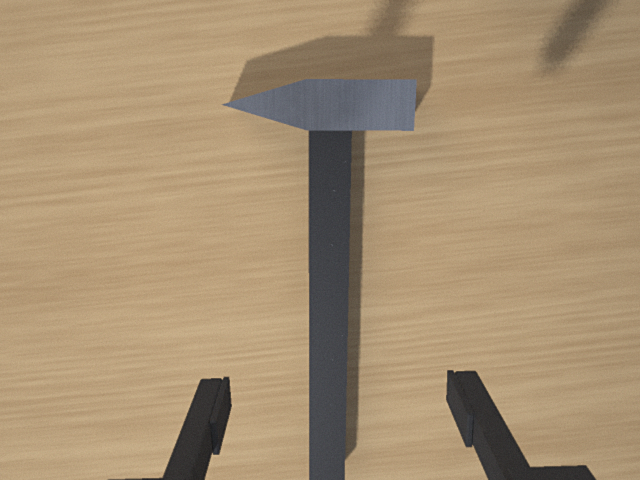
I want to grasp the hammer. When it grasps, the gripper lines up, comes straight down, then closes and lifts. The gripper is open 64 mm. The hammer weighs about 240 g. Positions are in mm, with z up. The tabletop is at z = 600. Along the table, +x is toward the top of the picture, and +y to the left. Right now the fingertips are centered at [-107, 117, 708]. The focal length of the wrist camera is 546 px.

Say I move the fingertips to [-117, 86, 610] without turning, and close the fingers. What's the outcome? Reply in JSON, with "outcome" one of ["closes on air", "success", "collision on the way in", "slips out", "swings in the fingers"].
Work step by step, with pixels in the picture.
Open fingertips: [327, 298] and [462, 294]
Their height above the table: 10 mm
Way in: a finger hits the hammer at [324, 292].
Answer: {"outcome": "collision on the way in"}

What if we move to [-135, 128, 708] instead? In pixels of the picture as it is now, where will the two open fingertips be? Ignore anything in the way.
[201, 469] and [407, 463]

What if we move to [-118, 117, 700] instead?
[236, 406] and [438, 400]

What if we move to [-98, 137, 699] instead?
[171, 347] and [379, 341]
